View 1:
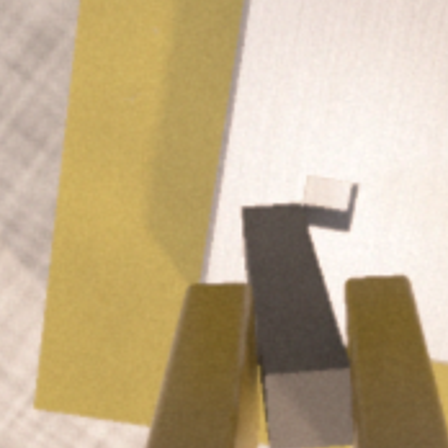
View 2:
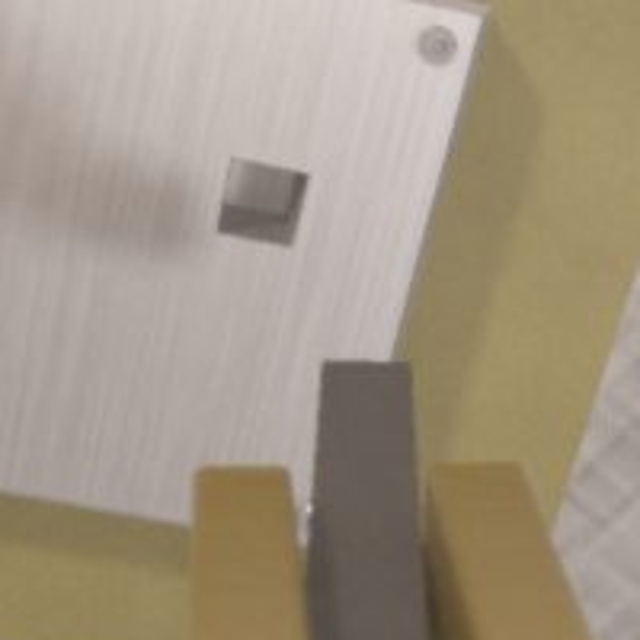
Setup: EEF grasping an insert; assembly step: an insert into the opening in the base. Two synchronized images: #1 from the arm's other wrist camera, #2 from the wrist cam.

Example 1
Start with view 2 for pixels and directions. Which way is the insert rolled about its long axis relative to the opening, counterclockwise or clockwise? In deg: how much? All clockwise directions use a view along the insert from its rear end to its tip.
counterclockwise, 12.6°
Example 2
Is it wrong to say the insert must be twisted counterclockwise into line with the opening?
Yes
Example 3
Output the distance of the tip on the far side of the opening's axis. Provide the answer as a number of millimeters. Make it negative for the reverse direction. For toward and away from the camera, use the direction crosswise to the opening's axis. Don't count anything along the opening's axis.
10
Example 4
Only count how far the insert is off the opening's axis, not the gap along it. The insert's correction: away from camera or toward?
Toward the camera.
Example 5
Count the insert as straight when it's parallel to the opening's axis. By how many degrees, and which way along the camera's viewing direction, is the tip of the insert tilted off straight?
2.1° away from the camera
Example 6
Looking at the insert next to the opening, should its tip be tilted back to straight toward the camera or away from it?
Its tip should be tilted back toward the camera.
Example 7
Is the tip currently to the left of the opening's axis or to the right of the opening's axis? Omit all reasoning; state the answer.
right
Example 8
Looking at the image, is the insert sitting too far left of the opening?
No
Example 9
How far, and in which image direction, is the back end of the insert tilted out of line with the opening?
5.0° to the left
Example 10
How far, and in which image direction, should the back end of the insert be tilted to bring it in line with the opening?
5.0° to the right
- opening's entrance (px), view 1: (329, 204)
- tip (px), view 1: (272, 232)
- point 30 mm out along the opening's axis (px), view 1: (333, 258)
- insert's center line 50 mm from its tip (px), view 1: (304, 382)
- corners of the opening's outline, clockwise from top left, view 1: (308, 176), (358, 184), (349, 232), (299, 224)
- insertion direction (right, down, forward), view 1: [0.00, -0.31, 0.95]
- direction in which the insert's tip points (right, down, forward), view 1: [-0.09, -0.32, 0.94]
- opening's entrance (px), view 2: (262, 204)
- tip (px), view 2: (365, 402)
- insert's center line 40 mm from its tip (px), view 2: (363, 583)
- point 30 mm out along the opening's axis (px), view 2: (272, 284)
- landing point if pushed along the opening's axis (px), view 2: (335, 271)
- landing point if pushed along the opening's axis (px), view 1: (277, 161)
